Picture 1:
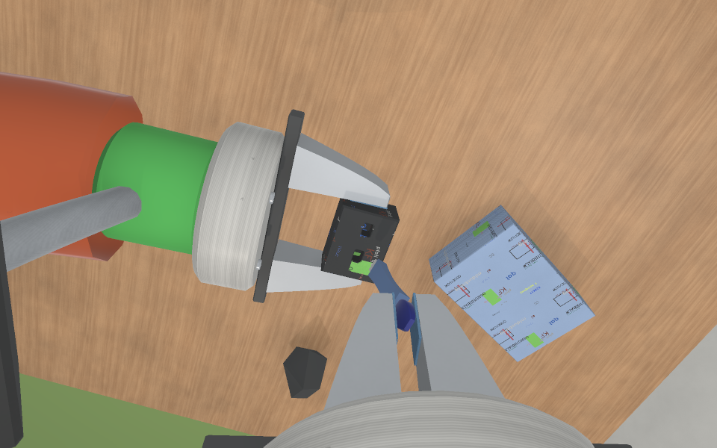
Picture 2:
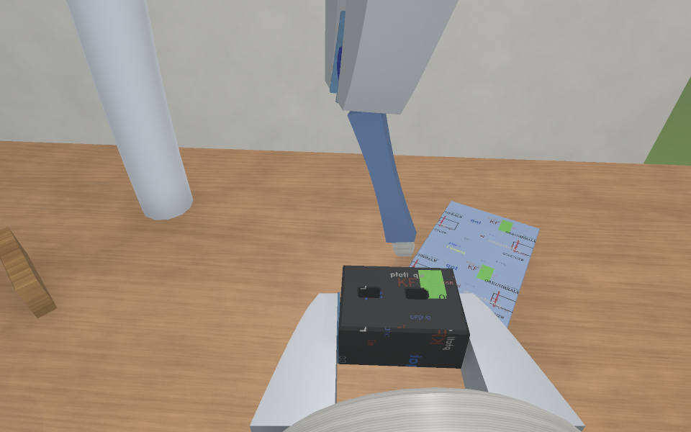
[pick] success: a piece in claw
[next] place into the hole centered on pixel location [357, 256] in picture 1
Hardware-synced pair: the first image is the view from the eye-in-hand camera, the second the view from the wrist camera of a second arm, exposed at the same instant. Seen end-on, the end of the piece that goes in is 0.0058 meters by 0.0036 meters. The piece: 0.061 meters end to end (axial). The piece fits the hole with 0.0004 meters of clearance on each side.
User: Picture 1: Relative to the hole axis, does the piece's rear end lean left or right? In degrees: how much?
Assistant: right, 7°
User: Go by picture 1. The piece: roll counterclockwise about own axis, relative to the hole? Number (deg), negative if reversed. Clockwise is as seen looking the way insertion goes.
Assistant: -16
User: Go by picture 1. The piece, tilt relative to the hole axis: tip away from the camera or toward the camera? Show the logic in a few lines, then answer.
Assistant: Tip at [374, 265]
50 mm back along its center line: [400, 310]
If it were straight, that would be at [386, 346]
The difference has a component of 30.3 px toward the camera
At about 2.31 px/mm, that's 30.3 / 2.31 = 13.1 mm
Its rear end leans asin(13.1 / 50) = 15° that way, so its tip points away from the camera
Answer: away
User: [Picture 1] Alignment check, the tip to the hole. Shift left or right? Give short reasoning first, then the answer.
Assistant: Tip at [374, 265], hole at [357, 256]
Gap along the axis ≈ 10.4 mm
Pushed straight in, it lands at [372, 253]
Its miss has a component of 15.5 px right
Scale that way ≈ 2.14 px/mm
Offset = 15.5 / 2.14 = 7.2 mm
Answer: left
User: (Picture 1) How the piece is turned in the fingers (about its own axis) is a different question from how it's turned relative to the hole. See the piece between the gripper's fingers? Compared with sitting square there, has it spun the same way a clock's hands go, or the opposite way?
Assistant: It has spun the same way as a clock's hands, by 30°.
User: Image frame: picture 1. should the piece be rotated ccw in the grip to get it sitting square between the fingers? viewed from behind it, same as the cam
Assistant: yes
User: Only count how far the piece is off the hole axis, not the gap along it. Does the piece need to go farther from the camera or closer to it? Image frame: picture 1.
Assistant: Farther from the camera, by 0.9 mm.
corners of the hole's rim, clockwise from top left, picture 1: [355, 249], [364, 251], [360, 263], [351, 260]
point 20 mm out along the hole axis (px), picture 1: [359, 281]
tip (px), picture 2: [405, 253]
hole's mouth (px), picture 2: [416, 293]
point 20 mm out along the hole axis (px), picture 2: [424, 241]
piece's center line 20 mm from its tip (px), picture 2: [390, 198]
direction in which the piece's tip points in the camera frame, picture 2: [0.29, 0.80, 0.53]
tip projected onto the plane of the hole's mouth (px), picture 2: [402, 278]
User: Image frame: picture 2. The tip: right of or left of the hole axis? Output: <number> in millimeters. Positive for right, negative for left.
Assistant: -4.7
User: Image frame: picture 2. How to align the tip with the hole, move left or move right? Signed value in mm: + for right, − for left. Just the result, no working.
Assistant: 4.7
